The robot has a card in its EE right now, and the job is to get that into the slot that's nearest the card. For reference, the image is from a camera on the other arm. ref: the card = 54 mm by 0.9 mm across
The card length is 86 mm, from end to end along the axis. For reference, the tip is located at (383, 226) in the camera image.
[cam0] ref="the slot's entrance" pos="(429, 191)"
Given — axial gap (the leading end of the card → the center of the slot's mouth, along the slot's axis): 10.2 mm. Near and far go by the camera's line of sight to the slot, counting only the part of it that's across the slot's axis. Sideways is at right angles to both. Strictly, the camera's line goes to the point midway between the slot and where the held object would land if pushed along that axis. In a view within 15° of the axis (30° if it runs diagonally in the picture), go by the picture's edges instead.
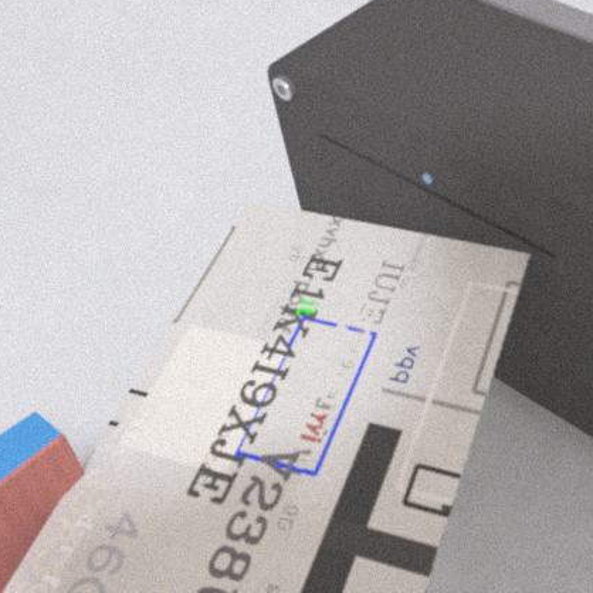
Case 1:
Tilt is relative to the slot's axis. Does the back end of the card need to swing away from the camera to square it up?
Yes

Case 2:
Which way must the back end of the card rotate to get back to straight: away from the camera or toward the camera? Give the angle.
Away from the camera, 5°

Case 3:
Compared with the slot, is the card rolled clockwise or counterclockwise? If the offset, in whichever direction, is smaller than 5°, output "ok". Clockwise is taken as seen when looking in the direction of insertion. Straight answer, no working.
ok

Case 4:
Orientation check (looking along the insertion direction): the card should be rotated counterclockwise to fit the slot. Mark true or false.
False

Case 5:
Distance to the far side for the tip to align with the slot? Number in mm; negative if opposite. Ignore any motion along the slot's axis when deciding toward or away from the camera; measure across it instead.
-3.1

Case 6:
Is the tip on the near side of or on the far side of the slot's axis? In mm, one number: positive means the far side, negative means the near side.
3.1

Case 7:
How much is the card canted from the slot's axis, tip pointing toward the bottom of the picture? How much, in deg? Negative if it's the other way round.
-19

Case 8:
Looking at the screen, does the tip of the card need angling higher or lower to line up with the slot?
Lower

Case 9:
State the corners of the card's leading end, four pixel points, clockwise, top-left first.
(254, 201), (521, 251), (522, 254), (256, 204)

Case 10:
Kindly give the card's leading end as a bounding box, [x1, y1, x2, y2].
[254, 201, 522, 254]

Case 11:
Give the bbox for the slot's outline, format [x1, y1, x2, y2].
[324, 134, 550, 256]

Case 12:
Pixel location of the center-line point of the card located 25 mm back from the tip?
(324, 351)

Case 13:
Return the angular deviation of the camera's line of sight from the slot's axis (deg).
58

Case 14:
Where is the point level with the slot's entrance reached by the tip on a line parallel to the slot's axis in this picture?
(419, 193)
